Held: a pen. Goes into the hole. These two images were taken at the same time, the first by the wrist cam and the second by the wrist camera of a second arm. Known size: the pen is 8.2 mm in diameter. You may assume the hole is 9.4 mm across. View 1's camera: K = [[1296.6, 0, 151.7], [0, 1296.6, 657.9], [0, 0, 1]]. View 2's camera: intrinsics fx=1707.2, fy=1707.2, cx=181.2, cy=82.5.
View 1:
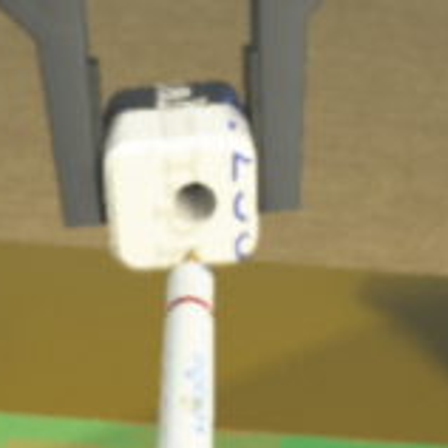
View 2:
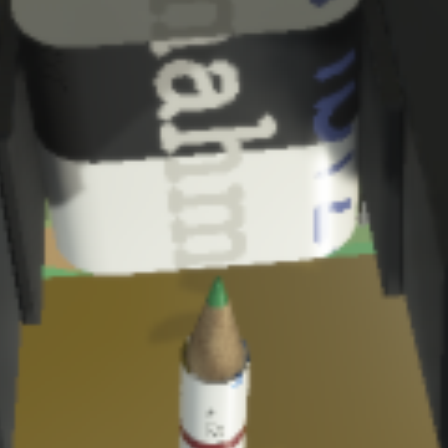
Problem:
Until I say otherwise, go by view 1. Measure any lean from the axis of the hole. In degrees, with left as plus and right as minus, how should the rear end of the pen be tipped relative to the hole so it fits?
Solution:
-3.8°
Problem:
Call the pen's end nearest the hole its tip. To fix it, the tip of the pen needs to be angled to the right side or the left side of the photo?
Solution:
It needs to be angled to the left side.
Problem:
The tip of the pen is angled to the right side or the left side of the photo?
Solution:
It is angled to the right side.
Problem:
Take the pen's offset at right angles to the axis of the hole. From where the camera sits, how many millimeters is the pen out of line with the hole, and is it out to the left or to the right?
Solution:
1.8 mm, to the left
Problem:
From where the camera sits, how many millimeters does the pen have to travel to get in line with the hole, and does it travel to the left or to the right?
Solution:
1.8 mm, to the right
